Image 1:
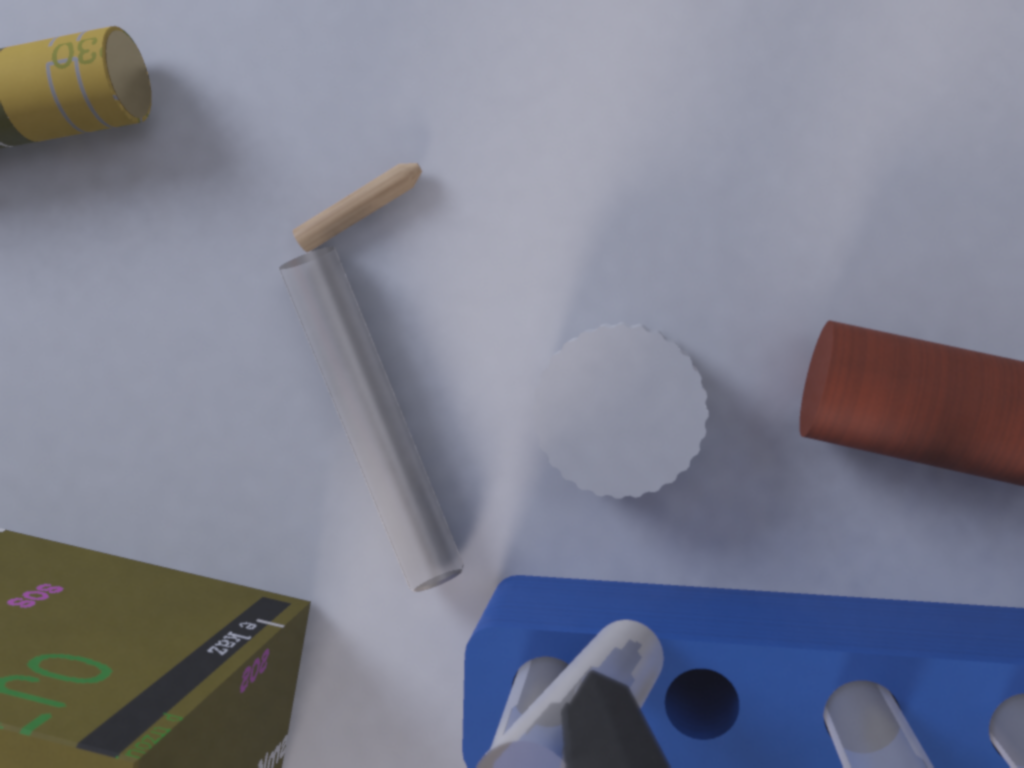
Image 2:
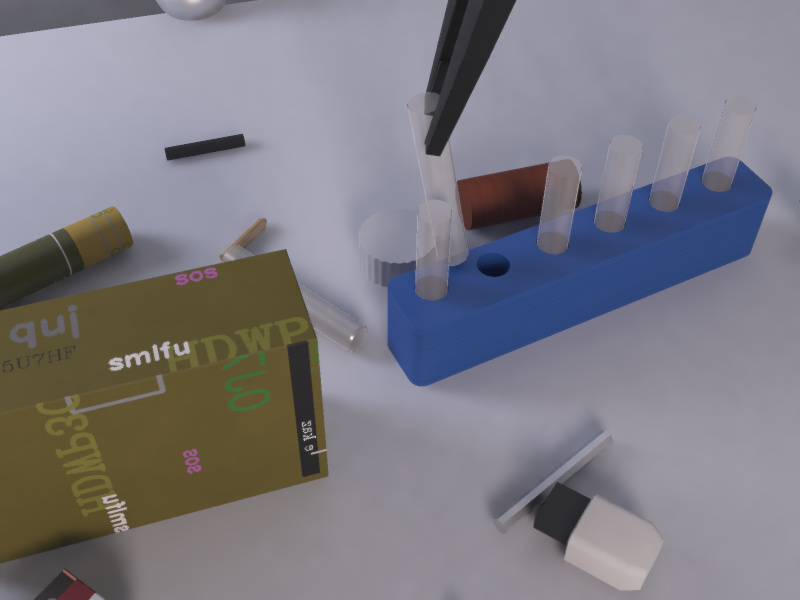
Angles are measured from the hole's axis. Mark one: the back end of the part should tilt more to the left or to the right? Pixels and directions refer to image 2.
right

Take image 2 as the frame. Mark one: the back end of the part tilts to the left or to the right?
left

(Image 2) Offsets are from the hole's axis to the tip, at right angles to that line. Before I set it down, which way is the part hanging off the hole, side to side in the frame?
Left

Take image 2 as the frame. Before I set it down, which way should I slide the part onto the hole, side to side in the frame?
Right
